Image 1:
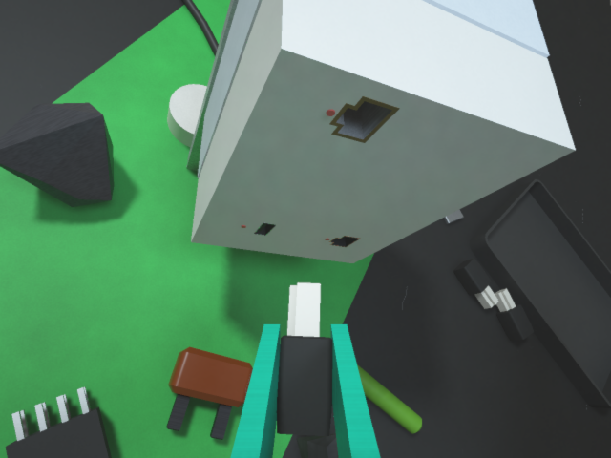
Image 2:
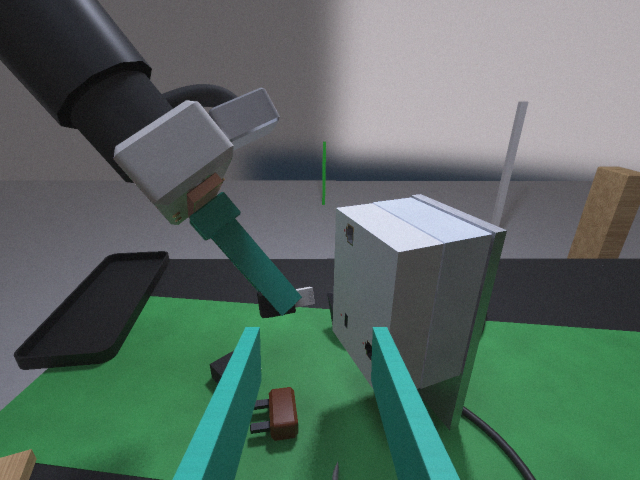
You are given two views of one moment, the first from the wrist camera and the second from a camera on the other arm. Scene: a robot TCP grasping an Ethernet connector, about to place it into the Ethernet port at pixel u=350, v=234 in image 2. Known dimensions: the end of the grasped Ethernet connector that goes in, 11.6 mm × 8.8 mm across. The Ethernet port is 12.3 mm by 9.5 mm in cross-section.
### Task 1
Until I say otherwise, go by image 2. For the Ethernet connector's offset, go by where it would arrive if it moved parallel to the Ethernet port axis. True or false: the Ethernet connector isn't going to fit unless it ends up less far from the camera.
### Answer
True
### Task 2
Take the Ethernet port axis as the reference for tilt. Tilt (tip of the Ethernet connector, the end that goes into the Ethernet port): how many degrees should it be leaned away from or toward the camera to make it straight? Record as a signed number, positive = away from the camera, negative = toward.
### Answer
2.2°
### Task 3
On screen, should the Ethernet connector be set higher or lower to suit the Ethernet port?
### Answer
higher
